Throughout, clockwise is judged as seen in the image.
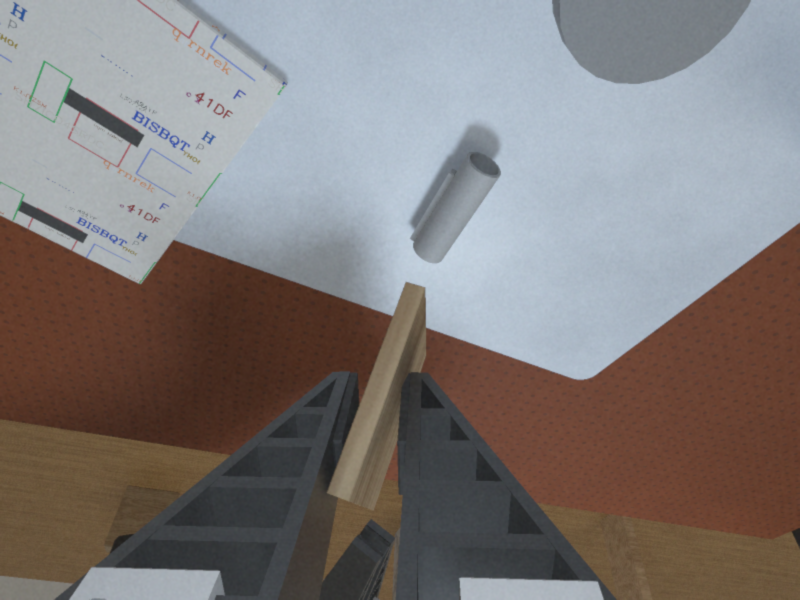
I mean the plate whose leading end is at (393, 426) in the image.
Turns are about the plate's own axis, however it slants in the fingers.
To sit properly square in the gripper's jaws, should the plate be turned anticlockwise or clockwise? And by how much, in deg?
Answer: Anticlockwise, 18°
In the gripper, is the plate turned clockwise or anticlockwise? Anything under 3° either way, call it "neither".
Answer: Clockwise
